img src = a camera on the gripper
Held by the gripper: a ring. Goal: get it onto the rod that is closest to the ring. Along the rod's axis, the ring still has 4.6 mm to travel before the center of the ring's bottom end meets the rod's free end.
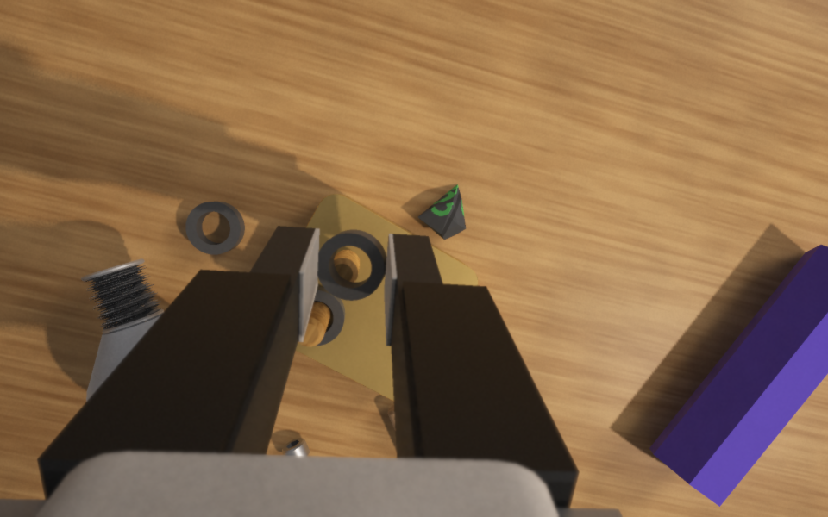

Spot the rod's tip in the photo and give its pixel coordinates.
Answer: [342, 273]
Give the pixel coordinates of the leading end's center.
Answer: [354, 262]
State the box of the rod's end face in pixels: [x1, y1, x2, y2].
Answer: [332, 263, 352, 283]
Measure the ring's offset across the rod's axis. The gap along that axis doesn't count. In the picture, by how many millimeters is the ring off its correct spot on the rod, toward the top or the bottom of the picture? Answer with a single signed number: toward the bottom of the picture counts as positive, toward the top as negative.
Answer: -5.1 mm
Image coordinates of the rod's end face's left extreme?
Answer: [332, 273]
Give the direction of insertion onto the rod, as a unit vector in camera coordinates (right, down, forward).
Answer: [-0.08, -0.12, 0.99]
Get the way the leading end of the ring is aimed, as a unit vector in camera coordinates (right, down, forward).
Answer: [0.08, -0.20, 0.98]
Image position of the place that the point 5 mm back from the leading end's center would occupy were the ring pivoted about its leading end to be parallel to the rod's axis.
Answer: [354, 264]
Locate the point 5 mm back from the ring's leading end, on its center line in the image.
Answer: [352, 265]
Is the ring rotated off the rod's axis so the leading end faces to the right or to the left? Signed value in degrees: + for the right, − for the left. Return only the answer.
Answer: 9
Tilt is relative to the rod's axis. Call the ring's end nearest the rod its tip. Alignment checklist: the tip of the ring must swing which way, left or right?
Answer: left
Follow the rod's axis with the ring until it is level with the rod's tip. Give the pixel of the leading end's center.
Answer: [355, 260]
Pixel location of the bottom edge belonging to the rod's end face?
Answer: [342, 283]
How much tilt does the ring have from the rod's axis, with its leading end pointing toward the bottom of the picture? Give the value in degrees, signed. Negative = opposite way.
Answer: -4
